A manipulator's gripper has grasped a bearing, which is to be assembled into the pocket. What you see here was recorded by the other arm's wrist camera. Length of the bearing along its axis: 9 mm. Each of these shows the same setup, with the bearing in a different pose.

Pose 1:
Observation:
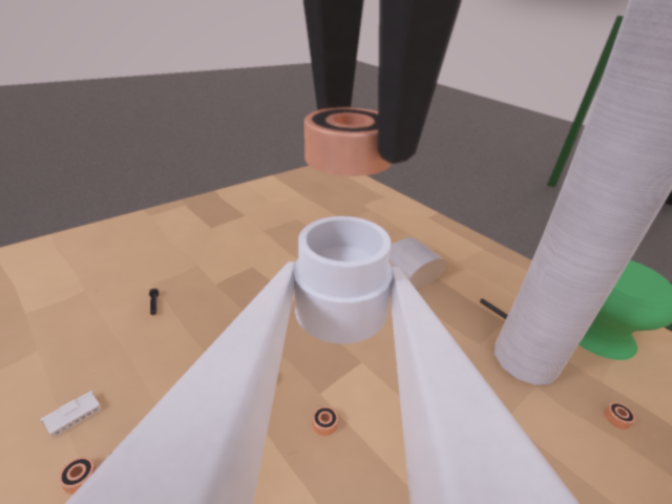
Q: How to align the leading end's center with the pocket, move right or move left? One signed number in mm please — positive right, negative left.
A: 0

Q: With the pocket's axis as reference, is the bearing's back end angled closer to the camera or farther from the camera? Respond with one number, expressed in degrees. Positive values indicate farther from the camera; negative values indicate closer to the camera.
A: 0

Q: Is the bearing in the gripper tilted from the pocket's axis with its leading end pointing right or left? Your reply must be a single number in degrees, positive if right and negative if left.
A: 0

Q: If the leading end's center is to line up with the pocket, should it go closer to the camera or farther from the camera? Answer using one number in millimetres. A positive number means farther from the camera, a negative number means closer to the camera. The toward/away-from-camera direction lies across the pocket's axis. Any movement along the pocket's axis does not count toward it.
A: 0
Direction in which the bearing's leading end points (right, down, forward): [-0.03, 0.83, 0.56]

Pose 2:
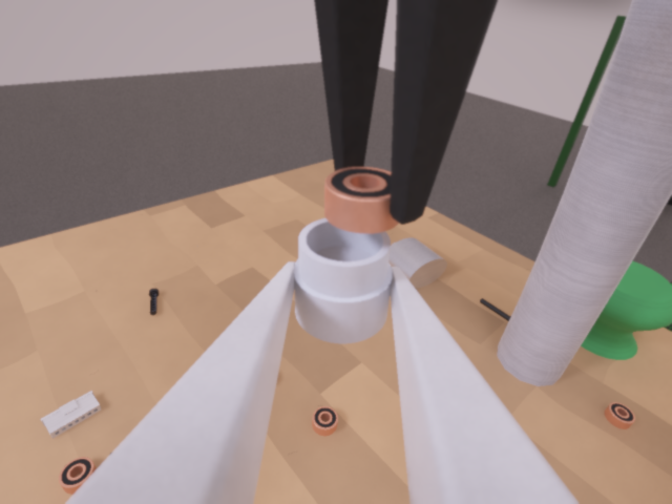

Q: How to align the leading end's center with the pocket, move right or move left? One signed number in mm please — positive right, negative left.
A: -4

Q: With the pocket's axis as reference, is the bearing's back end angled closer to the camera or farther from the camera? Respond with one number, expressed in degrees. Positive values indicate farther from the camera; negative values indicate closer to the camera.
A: 0

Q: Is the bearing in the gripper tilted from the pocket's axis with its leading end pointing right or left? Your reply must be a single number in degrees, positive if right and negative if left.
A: 0

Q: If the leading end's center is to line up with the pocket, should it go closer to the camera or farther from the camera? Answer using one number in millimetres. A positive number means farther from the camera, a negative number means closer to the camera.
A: -3
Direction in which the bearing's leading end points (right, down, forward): [-0.03, 0.83, 0.56]

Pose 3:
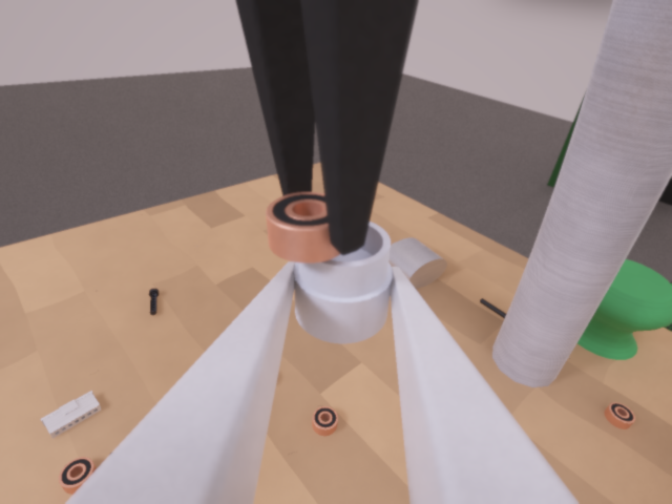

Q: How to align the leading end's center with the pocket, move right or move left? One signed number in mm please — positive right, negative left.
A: 9

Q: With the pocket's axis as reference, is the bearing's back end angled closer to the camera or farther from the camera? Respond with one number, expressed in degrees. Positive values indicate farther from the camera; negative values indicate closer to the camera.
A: 1

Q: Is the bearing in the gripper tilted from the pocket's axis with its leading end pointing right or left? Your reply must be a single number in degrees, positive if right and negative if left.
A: 1

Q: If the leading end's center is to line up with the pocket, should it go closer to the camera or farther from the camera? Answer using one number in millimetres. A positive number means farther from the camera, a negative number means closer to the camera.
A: 4
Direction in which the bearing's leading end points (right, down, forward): [-0.02, 0.84, 0.54]

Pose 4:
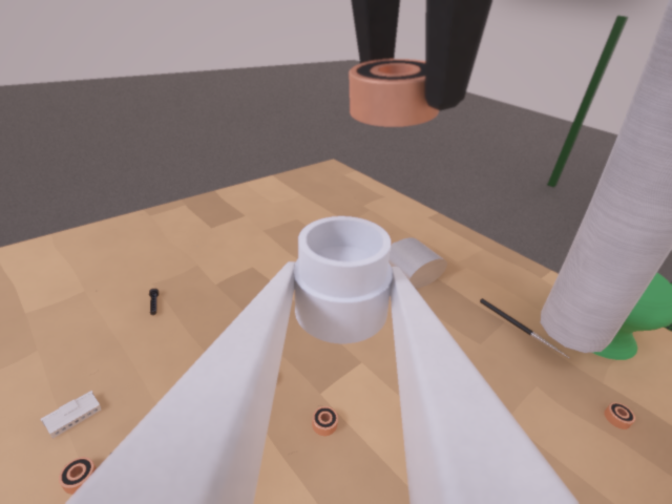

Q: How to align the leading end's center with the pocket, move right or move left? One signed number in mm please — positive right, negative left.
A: -9

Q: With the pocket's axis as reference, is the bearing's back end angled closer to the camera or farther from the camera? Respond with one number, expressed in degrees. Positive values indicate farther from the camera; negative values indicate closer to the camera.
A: -4

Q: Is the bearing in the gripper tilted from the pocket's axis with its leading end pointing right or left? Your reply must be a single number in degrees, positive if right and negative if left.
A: 4

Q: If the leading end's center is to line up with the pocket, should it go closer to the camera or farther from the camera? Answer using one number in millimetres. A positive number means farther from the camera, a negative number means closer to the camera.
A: -6
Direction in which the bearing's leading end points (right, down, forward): [0.04, 0.79, 0.61]

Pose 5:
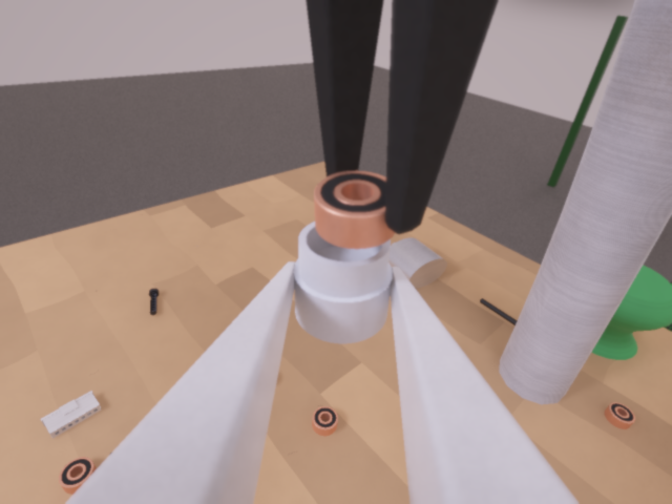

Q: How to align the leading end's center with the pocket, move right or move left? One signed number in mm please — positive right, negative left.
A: -3

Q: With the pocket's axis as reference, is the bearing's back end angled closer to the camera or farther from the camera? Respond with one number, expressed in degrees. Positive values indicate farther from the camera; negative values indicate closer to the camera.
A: -6

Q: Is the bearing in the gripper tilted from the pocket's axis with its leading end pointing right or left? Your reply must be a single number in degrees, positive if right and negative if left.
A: 1

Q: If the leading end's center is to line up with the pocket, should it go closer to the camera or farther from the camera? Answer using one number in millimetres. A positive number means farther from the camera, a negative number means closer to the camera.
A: 4
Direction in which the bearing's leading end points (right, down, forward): [-0.01, 0.76, 0.65]

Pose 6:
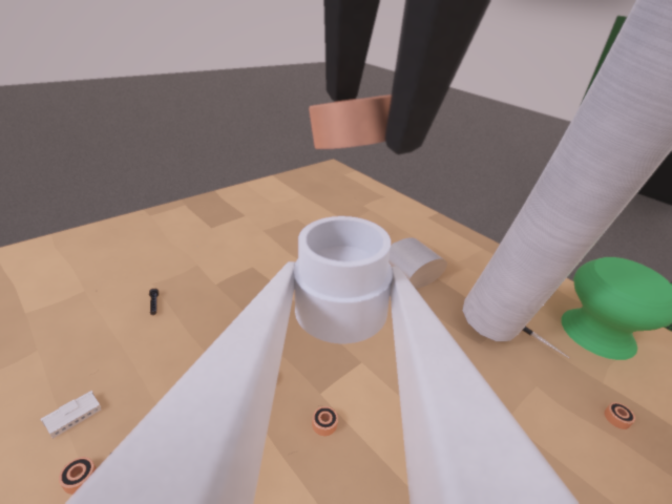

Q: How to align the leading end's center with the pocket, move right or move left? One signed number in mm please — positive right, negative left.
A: -2

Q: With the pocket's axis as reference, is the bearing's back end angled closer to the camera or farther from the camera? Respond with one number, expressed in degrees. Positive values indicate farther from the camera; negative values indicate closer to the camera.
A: 14

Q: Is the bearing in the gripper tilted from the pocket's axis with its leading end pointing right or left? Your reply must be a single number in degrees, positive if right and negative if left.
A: 10

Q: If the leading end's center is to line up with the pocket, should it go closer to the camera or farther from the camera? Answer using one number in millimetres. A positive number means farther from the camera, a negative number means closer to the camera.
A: -1
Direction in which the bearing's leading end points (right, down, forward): [0.13, 0.93, 0.34]

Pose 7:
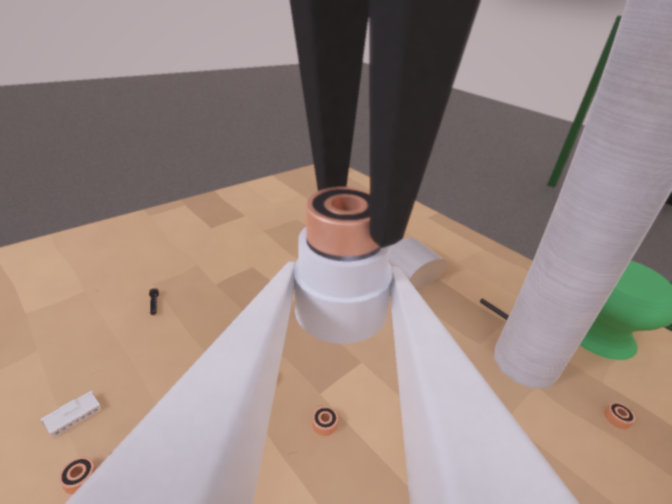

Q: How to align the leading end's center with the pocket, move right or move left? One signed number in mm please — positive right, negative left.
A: 0

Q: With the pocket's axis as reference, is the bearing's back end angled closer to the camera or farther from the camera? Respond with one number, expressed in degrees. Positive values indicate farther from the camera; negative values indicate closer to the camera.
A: 0

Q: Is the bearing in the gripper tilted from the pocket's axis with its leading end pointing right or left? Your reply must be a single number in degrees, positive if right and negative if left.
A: 0

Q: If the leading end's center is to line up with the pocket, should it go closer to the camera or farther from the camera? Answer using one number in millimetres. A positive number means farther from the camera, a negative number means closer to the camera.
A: 0
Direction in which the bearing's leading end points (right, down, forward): [-0.04, 0.83, 0.56]

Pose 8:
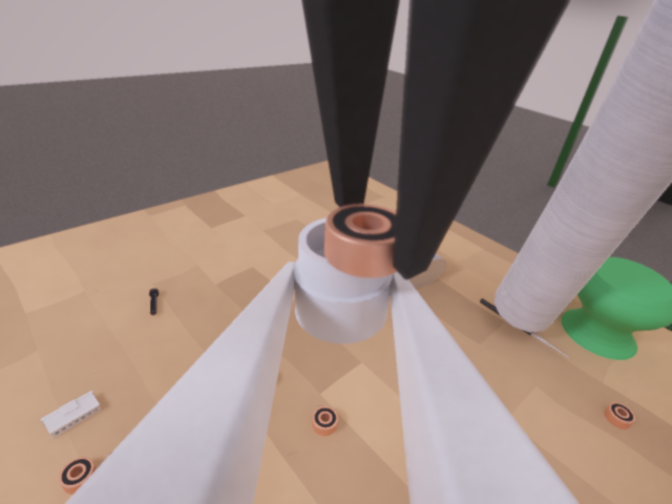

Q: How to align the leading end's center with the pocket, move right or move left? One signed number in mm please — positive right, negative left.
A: -5

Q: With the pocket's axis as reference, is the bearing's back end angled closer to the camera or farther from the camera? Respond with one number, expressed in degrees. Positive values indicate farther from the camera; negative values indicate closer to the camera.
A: 2

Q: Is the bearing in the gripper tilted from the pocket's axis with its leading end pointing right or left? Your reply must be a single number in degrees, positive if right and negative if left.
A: -1

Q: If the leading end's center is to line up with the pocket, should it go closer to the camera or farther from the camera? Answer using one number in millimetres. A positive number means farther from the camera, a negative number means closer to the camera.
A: 7
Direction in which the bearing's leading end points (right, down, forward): [-0.06, 0.84, 0.54]
